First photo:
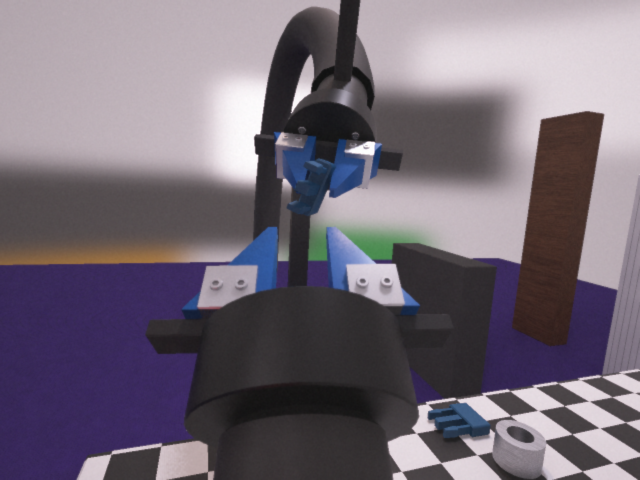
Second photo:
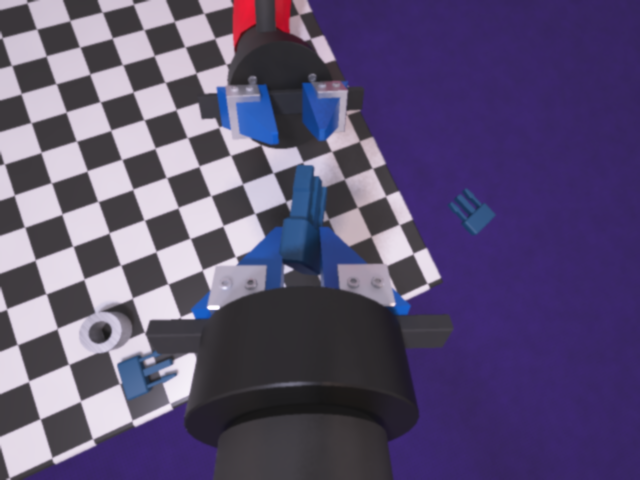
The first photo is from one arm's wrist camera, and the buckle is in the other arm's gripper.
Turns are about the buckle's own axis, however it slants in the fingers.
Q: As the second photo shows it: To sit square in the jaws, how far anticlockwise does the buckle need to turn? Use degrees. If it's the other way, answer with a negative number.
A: -17
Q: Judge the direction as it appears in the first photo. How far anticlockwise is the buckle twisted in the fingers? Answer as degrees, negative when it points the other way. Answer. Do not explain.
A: -17
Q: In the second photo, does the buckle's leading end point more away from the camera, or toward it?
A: Away
